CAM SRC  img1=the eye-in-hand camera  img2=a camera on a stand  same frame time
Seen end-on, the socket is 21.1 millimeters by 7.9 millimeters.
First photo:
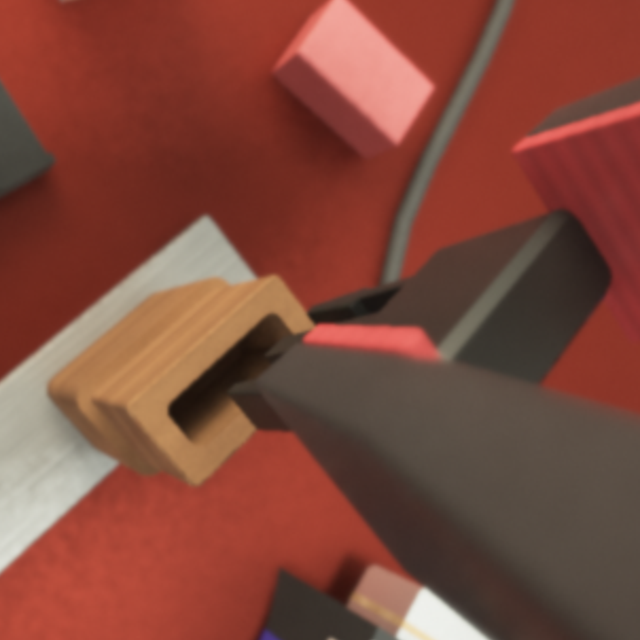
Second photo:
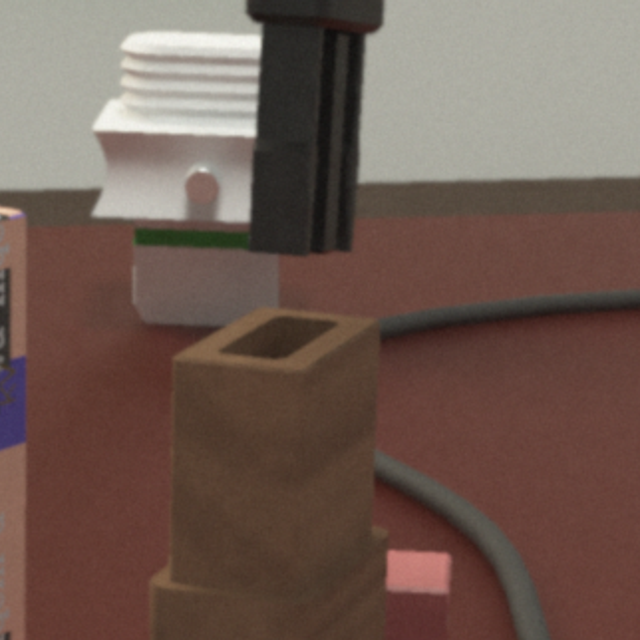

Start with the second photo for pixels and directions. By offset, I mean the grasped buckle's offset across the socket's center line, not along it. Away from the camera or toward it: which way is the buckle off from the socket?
away
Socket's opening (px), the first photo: (237, 378)

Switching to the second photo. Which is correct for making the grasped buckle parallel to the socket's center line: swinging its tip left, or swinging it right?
Right

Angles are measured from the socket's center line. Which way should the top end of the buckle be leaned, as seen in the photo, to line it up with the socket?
Left
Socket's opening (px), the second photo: (280, 337)

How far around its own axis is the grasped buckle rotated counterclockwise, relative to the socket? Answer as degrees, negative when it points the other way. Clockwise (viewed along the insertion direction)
0
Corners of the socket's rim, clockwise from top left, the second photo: (213, 352), (277, 314), (343, 321), (282, 360)
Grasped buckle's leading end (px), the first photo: (287, 366)
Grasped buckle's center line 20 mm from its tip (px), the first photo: (379, 348)
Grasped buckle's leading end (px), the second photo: (301, 252)
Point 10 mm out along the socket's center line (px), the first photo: (265, 380)

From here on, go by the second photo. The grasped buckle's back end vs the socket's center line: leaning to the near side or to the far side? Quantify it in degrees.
8° to the far side

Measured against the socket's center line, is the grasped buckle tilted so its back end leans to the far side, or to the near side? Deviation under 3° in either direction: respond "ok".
Far side
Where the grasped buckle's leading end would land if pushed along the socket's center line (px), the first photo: (260, 365)
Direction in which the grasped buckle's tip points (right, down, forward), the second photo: [-0.07, 0.98, 0.17]

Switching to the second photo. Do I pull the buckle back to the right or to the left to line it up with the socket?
left

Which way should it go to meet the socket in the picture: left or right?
Left
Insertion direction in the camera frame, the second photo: [-0.04, 0.95, 0.31]
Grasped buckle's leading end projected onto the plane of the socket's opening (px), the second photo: (298, 330)
